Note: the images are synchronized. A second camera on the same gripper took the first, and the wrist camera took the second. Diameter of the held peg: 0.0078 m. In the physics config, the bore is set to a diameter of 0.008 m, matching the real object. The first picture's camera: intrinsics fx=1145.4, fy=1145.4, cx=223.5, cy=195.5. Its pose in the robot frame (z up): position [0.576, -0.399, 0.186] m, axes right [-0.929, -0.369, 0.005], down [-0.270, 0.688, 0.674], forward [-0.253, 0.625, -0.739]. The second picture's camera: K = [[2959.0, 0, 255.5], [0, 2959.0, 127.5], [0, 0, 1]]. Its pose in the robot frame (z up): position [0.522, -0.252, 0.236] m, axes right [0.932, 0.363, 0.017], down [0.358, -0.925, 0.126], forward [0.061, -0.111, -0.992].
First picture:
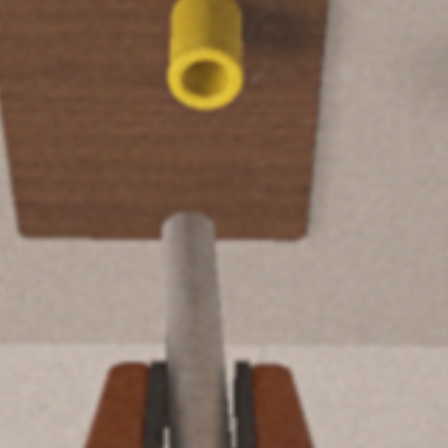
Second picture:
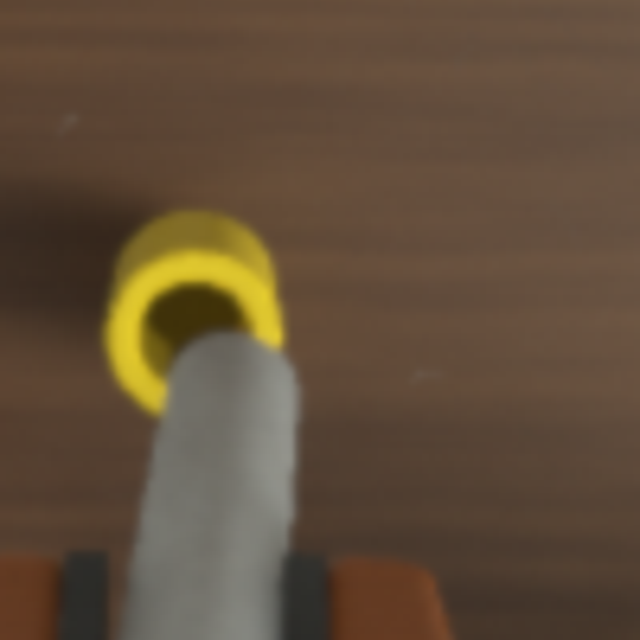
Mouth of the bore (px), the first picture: (206, 80)
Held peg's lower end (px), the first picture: (188, 232)
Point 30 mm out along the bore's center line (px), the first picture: (204, 200)
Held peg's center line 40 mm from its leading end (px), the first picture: (199, 432)
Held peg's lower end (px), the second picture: (231, 395)
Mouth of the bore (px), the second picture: (193, 337)
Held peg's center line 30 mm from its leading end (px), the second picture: (205, 599)
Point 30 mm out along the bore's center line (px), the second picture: (191, 434)
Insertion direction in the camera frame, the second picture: [-0.02, -0.13, 0.99]
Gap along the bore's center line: 33.5 mm
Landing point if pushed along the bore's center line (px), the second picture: (227, 292)
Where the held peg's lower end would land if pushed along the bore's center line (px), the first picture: (191, 95)

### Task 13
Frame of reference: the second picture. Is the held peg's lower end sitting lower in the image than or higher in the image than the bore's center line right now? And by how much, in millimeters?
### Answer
Higher, 3.2 mm

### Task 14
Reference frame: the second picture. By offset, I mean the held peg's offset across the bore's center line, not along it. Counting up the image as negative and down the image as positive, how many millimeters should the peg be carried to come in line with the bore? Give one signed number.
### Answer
+3.2 mm

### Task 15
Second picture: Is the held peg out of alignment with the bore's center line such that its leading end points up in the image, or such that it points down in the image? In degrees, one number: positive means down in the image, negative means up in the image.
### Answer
-7

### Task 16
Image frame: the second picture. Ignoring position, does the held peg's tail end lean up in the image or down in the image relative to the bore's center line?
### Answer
Down

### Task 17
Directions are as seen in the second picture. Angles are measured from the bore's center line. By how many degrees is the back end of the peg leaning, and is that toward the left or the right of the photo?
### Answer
3°, toward the left.

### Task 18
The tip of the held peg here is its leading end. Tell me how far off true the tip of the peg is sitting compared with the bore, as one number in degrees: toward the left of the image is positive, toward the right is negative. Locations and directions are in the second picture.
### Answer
-3°
